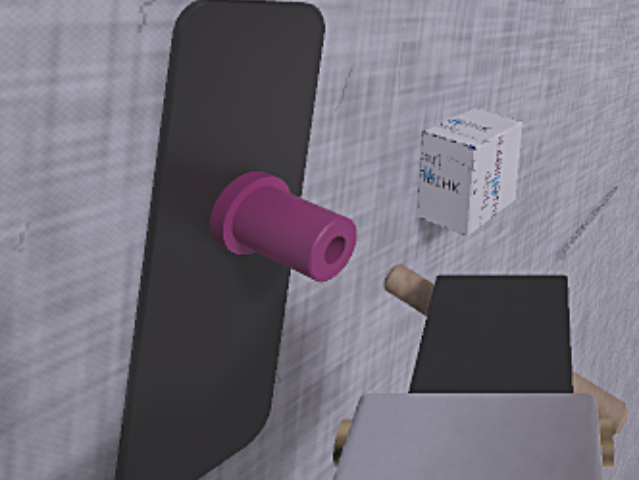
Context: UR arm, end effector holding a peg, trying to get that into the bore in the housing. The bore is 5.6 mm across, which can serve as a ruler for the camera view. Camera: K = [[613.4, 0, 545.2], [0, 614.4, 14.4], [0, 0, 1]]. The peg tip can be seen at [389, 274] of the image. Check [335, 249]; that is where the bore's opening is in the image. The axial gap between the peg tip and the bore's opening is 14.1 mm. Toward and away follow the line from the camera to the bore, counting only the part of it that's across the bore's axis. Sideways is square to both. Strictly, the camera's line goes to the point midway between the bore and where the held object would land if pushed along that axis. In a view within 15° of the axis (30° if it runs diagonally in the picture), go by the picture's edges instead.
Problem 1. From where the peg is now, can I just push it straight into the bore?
Not yet. Swing the peg's tail end 6.8° toward the top of the picture and 19.5° to the near side, pivoting on its tip. Then push it straight in.
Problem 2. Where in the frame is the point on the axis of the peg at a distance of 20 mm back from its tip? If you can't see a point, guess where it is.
[479, 331]
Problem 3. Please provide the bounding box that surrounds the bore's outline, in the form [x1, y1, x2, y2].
[324, 235, 345, 264]
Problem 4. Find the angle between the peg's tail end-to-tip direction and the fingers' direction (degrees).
69.9°
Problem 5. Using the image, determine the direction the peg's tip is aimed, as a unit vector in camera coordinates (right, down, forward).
[-0.88, -0.43, 0.20]
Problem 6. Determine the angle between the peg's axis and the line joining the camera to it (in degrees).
77.4°
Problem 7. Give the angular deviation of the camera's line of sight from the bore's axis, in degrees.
52.9°
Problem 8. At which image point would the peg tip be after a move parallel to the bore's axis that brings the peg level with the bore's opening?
[335, 249]
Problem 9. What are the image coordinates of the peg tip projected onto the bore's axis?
[389, 274]
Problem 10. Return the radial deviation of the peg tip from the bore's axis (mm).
0.1 mm
